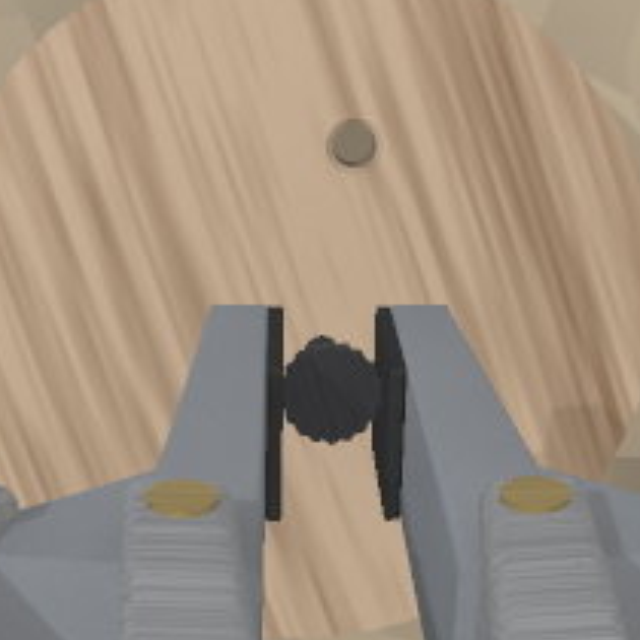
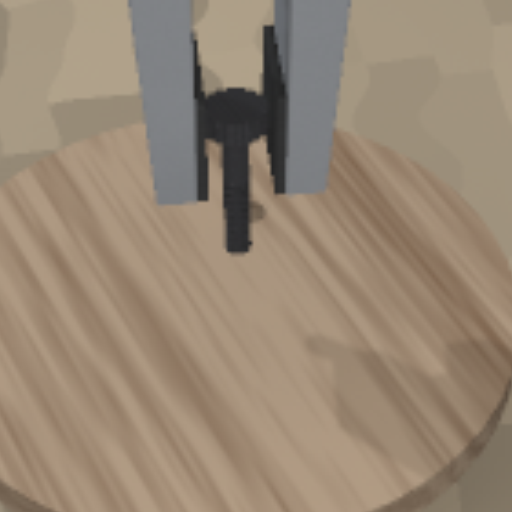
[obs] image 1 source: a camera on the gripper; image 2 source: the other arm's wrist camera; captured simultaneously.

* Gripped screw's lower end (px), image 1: [321, 352]
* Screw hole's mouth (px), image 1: [354, 146]
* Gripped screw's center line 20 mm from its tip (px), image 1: [329, 387]
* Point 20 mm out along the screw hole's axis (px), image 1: [365, 169]
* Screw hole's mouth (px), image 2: [248, 208]
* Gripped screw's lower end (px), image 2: [238, 247]
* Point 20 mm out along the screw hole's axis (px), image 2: [246, 109]
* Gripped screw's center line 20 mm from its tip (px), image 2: [234, 130]
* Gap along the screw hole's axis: 12.4 mm
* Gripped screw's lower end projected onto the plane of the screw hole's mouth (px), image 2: [240, 307]
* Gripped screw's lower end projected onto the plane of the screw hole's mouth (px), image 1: [319, 324]
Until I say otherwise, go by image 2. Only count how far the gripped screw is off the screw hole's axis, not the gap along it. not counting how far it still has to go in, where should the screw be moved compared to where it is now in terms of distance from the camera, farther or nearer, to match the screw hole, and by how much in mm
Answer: farther, 22.3 mm
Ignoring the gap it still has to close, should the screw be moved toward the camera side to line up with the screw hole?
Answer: No
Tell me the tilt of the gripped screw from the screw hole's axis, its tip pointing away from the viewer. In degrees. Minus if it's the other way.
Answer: -6
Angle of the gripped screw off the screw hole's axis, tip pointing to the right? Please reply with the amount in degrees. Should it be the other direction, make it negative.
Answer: 0
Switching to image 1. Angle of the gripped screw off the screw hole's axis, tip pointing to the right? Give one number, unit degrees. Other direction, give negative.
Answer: 0
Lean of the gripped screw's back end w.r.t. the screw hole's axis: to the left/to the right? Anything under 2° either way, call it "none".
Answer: none
